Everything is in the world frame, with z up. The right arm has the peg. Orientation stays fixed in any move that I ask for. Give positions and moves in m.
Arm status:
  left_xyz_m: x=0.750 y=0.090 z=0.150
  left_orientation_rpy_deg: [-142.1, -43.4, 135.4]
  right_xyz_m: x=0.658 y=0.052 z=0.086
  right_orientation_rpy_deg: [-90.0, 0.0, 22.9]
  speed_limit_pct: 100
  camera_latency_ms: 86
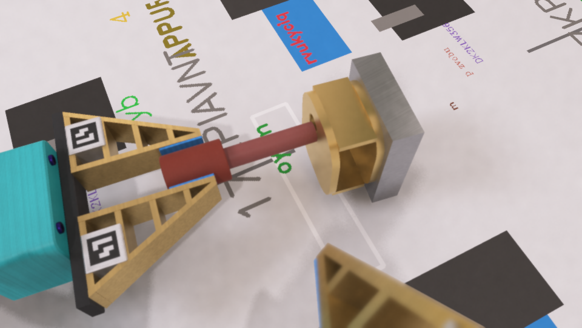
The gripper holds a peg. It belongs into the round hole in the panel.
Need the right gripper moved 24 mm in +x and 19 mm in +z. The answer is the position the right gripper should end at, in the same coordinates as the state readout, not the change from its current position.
x=0.682 y=0.052 z=0.105
